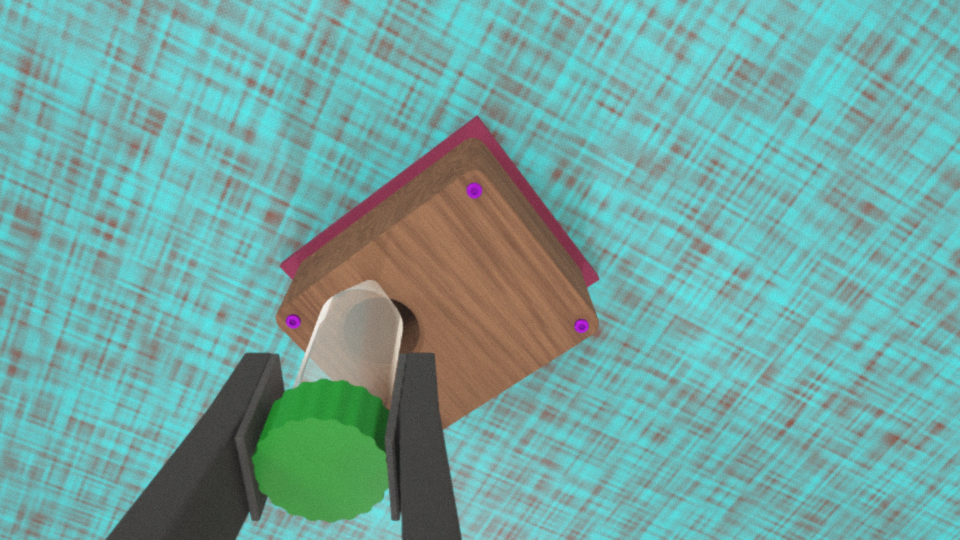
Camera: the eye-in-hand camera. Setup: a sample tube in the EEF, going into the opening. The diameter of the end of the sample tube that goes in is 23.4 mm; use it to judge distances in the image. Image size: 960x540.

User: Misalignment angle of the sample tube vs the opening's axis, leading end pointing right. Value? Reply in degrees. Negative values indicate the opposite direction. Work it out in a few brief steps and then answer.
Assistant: Leading end at (370, 288)
50 mm back along its center line: (344, 388)
If it were straight, that would be at (348, 378)
The difference has a component of 2.0 px left
At about 4.14 px/mm, that's 2.0 / 4.14 = 0.5 mm
Its back end leans asin(0.5 / 50) = 1° that way, so its leading end points right
=> +1
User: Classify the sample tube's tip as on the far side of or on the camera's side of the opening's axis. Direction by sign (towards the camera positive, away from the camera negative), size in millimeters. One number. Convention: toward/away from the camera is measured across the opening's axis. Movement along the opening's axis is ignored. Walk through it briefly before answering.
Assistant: Leading end at (370, 288), opening at (381, 333)
Gap along the axis ≈ 1.9 mm
Pushed straight in, it lands at (371, 285)
Its miss has a component of 45.4 px towards the camera
Scale that way ≈ 2.82 px/mm
Offset = 45.4 / 2.82 = 16.1 mm
=> +16.1
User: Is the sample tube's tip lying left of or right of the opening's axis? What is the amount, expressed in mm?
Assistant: left, 6.1 mm
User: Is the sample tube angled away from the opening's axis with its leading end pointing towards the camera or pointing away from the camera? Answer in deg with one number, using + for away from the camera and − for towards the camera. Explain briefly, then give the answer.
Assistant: Leading end at (370, 288)
50 mm back along its center line: (344, 388)
If it were straight, that would be at (348, 378)
The difference has a component of 10.8 px away from the camera
At about 3.44 px/mm, that's 10.8 / 3.44 = 3.1 mm
Its back end leans asin(3.1 / 50) = 4° that way, so its leading end points towards the camera
=> -4
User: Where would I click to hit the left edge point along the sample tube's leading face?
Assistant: (361, 286)
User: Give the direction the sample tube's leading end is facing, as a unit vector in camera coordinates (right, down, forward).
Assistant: [0.00, -0.47, 0.88]
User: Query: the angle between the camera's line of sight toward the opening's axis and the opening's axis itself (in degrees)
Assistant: 30°
